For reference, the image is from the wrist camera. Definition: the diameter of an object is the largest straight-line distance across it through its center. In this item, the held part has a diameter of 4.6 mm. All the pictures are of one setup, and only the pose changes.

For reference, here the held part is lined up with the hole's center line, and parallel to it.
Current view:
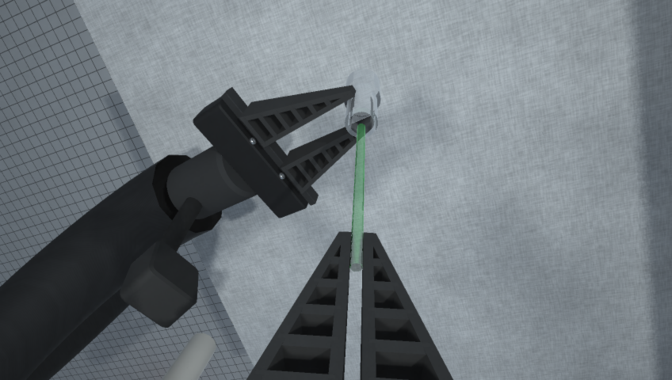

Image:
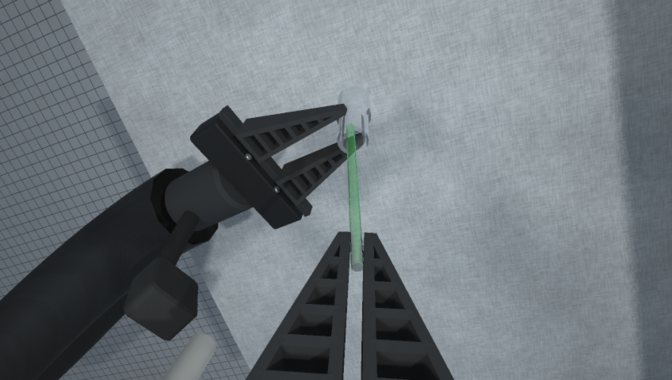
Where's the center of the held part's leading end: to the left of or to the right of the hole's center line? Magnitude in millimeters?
Left, 2 mm
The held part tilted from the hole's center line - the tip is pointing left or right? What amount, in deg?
Left, 2°
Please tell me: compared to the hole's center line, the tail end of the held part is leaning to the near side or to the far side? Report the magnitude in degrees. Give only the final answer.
0°
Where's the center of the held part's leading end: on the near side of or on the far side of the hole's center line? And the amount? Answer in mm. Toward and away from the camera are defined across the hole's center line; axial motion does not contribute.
Near side, 13 mm
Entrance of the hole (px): (352,140)
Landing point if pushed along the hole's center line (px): (350,120)
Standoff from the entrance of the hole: 8 mm

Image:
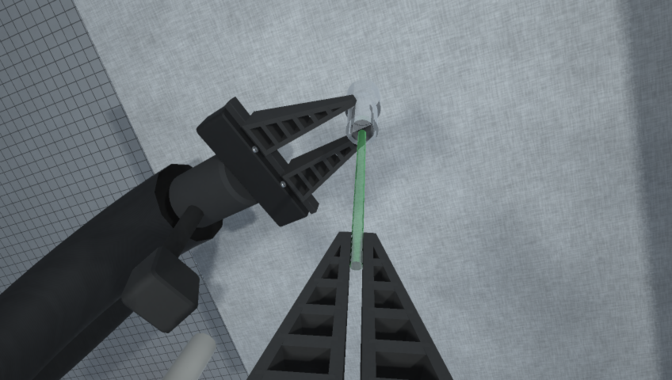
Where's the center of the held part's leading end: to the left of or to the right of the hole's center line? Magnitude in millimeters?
0 mm
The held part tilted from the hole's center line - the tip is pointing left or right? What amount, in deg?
0°
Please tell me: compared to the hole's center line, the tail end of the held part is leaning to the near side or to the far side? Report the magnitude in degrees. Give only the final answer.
0°
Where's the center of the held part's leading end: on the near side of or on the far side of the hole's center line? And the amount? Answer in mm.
Near side, 2 mm
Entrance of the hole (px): (362,130)
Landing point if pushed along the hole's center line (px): (362,128)
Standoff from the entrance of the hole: 7 mm

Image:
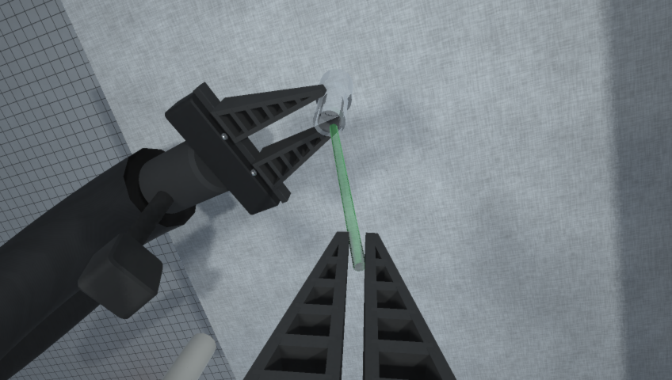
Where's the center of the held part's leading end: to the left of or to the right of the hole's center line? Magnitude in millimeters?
Right, 3 mm
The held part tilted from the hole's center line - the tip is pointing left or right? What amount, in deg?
Left, 9°
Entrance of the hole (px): (329,121)
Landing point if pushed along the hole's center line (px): (334,121)
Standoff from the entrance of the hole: 8 mm

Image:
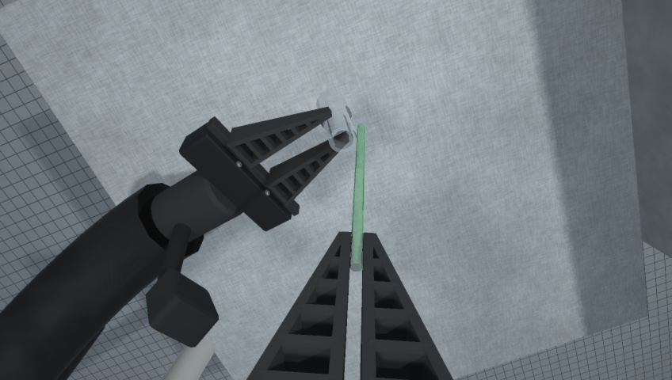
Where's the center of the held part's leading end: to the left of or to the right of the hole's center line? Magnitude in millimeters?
Right, 13 mm
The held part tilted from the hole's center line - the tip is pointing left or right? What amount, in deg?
Right, 11°
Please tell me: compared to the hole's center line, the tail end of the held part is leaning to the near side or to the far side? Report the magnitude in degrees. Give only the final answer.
Near side, 4°
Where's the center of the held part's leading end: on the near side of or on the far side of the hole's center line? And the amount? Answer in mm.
Near side, 21 mm
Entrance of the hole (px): (343,139)
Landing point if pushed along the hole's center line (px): (352,106)
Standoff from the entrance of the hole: 30 mm

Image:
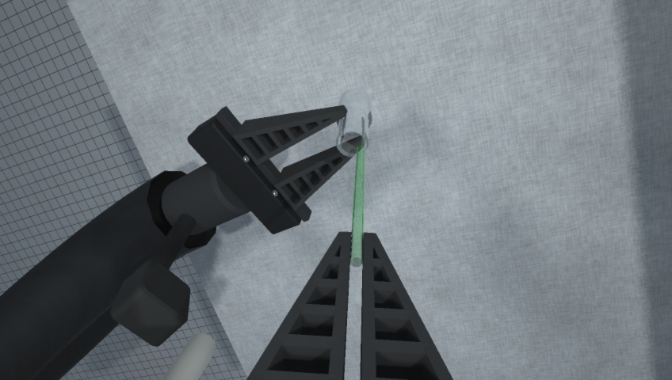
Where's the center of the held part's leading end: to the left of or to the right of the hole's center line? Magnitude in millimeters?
Right, 5 mm
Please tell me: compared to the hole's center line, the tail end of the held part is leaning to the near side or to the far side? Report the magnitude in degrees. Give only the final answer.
Near side, 7°
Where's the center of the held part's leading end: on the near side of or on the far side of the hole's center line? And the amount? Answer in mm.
Far side, 3 mm
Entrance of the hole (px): (352,142)
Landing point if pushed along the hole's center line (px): (360,147)
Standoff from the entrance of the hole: 2 mm

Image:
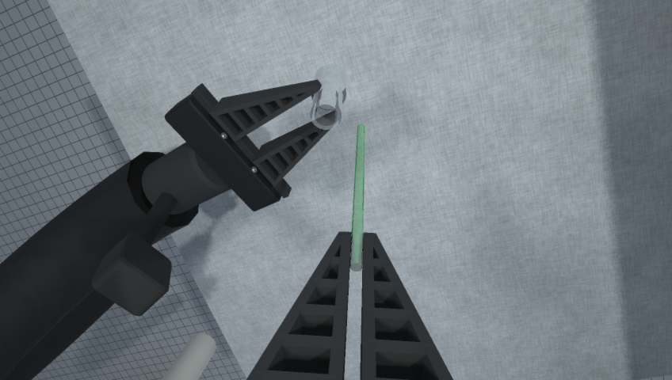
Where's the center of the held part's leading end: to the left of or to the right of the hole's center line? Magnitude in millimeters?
Right, 22 mm
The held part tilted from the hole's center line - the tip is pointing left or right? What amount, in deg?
Right, 2°
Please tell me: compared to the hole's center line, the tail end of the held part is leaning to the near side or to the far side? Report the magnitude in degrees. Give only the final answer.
0°
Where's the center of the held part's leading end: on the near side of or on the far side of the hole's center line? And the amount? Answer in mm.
Near side, 1 mm
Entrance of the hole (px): (325,115)
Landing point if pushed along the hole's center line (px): (360,115)
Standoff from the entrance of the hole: 16 mm
